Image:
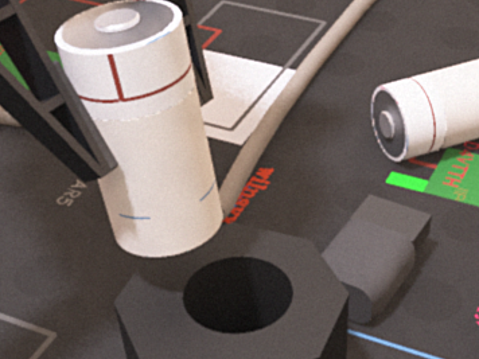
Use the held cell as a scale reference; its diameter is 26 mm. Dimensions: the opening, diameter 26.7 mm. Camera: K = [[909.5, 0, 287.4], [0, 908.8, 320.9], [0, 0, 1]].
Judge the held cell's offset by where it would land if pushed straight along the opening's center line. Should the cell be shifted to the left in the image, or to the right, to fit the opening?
It should be shifted to the right.
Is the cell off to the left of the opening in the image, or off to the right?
It's off to the left.
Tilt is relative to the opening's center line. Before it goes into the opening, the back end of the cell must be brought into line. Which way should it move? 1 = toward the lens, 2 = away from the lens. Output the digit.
1
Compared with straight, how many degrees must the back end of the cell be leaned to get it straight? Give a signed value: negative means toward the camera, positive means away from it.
-6°
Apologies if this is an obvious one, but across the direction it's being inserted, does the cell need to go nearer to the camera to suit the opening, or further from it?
nearer
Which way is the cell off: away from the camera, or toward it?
away
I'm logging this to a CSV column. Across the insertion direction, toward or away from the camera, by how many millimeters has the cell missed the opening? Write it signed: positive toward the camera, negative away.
-13.1
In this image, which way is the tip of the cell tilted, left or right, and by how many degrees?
Right, 5 degrees
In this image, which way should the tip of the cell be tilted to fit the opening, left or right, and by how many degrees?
Left, 5 degrees
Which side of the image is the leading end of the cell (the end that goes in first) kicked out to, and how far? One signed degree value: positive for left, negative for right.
-5°
